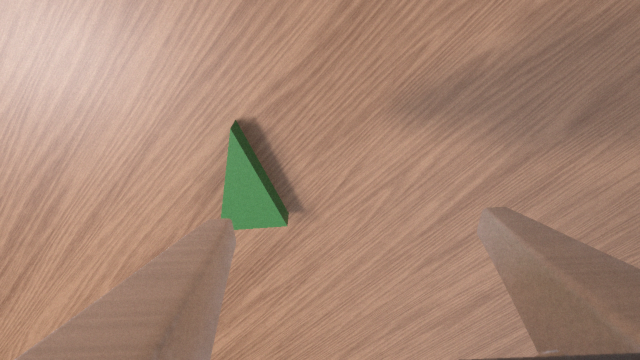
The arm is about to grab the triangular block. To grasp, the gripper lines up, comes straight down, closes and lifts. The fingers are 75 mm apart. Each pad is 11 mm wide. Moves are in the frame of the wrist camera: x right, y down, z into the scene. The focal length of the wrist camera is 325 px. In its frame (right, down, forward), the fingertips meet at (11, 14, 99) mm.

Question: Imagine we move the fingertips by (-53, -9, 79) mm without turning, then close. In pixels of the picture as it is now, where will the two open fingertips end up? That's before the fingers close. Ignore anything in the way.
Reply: (176, 191) and (312, 186)

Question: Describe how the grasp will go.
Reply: It's held firmly, and lifts cleanly.

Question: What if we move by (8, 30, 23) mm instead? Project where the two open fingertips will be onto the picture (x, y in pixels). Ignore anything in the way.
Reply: (270, 299) and (470, 291)
